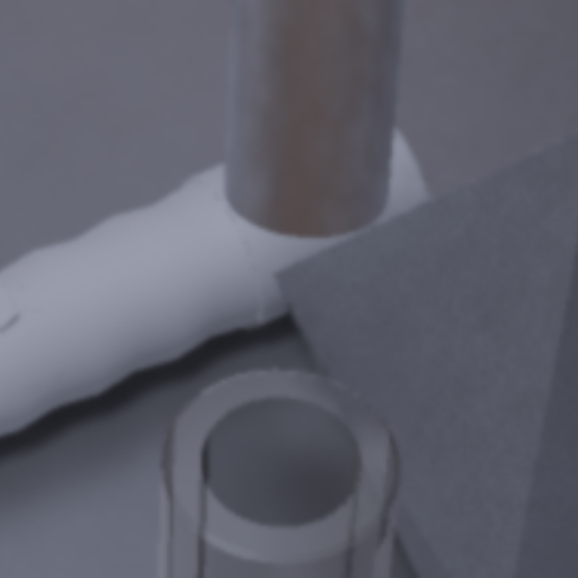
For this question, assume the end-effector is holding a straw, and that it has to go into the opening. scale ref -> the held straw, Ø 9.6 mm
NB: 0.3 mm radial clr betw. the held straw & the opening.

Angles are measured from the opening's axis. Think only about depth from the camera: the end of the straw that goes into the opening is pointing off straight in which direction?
Toward the camera

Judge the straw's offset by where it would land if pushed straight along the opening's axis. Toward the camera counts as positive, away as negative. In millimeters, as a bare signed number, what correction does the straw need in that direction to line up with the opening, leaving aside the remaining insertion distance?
3

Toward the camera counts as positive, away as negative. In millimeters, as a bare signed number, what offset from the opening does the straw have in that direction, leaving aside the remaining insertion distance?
-3

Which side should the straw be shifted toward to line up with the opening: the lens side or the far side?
the lens side
